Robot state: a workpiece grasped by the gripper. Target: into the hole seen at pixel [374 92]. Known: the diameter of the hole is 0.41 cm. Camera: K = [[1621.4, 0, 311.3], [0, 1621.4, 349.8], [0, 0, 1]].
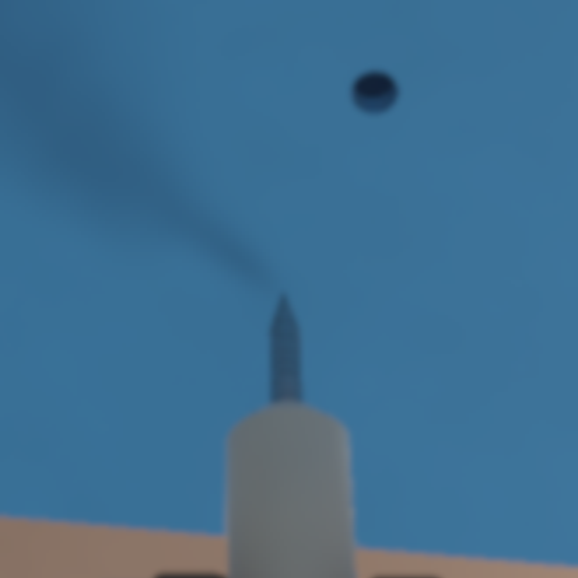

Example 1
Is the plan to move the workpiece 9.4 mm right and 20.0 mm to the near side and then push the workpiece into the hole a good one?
Not yet. Swing the workpiece's back end 18° to the near side, pivoting on its tip. Then make that move, and push it straight in.
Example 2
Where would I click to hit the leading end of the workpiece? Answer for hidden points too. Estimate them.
(283, 294)
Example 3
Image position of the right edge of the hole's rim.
(398, 91)
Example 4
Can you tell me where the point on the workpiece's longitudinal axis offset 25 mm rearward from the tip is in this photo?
(290, 528)
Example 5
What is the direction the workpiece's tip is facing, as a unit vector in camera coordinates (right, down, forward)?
[-0.03, -0.81, 0.59]
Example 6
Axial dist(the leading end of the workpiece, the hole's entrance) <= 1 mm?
Yes
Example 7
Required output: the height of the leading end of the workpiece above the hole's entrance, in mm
0.2 mm
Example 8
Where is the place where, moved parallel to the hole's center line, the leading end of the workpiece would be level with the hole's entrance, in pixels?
(283, 293)
